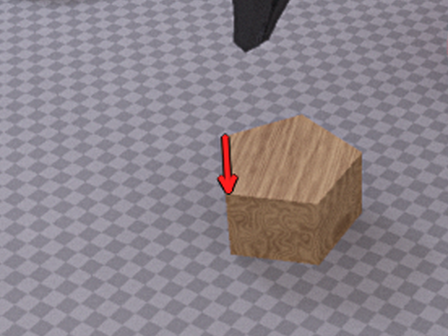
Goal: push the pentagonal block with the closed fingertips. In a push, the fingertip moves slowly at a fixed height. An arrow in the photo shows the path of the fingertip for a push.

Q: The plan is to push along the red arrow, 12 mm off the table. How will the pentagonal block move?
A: It slides, and turns counterclockwise by about 30° (seen from above).
